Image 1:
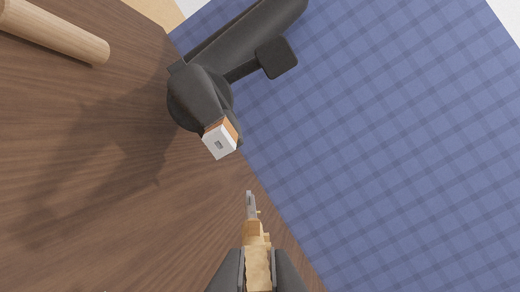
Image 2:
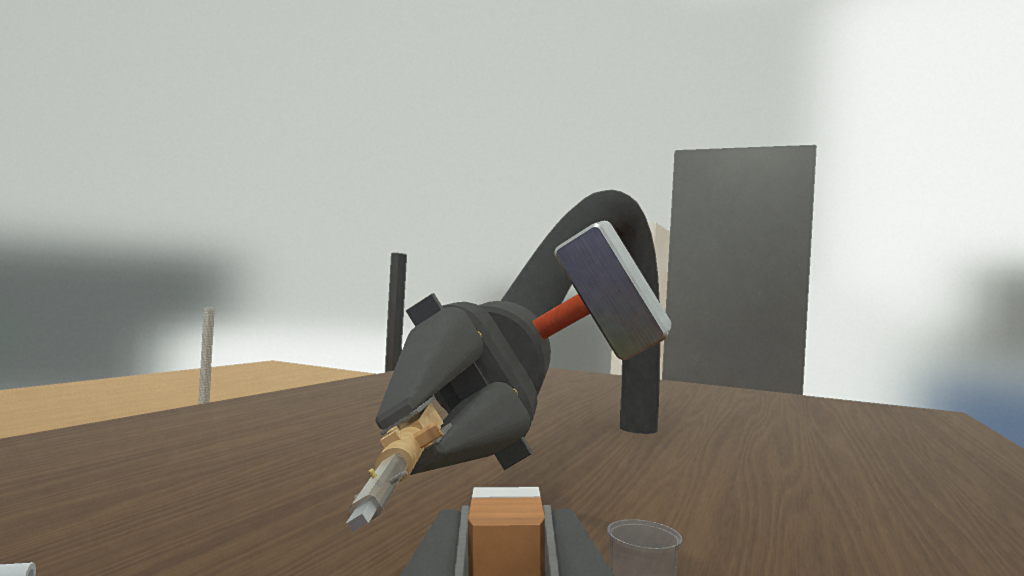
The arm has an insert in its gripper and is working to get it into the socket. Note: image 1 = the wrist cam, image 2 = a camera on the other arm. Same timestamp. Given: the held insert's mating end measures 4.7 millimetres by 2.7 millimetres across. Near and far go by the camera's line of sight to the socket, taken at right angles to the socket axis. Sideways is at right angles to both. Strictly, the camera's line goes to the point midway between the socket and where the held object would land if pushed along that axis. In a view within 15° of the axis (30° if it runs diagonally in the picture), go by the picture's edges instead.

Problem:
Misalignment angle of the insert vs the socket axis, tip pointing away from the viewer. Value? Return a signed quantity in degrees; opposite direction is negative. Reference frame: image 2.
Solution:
8
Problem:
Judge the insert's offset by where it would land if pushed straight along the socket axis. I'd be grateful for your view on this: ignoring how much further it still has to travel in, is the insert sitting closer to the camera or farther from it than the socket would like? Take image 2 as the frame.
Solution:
farther
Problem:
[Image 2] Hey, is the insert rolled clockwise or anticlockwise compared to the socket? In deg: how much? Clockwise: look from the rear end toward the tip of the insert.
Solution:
32° clockwise
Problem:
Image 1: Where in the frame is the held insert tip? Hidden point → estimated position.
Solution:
(248, 193)
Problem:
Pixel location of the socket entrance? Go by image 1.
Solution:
(218, 145)
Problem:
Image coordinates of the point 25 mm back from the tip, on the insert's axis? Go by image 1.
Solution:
(250, 215)
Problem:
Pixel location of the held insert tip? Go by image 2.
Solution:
(357, 522)
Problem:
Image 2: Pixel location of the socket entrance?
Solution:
(506, 515)
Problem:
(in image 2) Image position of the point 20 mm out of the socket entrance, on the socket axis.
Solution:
(506, 491)
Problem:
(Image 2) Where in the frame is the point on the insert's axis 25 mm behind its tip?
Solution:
(384, 481)
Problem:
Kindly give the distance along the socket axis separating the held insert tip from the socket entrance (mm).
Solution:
2
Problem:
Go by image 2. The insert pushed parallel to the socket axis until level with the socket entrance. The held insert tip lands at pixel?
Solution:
(355, 525)
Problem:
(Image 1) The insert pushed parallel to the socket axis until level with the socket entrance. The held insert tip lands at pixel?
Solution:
(248, 192)
